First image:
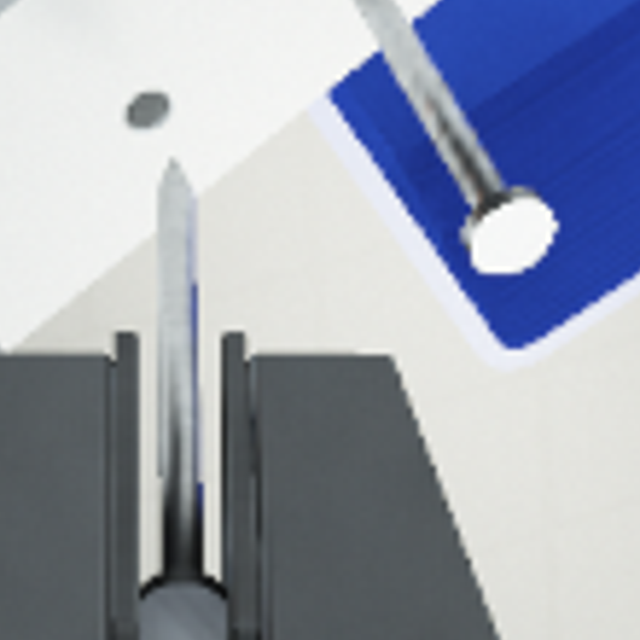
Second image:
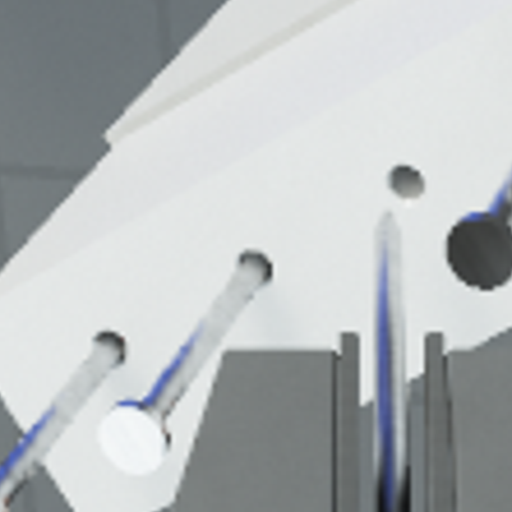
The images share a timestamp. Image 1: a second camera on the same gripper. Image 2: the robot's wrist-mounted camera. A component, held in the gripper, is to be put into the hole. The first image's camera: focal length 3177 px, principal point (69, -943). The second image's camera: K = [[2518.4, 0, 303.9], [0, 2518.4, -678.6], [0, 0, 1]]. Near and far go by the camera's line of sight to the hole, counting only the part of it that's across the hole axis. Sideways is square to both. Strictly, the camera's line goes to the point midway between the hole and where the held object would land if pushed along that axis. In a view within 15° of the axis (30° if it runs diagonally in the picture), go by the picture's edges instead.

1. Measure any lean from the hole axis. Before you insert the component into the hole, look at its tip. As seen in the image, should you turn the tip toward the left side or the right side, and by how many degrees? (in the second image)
The right side, 19 degrees

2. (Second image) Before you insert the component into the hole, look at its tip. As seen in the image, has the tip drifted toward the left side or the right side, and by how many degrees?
The left side, 19 degrees

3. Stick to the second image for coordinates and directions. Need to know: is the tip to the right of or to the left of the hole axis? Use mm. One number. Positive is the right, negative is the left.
-0.2
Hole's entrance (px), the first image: (148, 111)
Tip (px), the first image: (174, 158)
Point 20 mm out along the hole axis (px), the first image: (266, 364)
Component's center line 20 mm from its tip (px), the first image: (178, 393)
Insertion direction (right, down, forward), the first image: [-0.29, -0.38, 0.88]
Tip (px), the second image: (387, 208)
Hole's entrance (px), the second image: (406, 184)
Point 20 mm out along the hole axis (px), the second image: (319, 321)
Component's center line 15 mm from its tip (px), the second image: (389, 345)
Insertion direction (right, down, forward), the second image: [0.33, -0.13, 0.94]
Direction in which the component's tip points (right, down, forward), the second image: [0.02, -0.27, 0.96]
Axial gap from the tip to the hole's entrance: 4.0 mm
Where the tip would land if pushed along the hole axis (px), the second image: (403, 183)
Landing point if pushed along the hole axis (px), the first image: (152, 111)
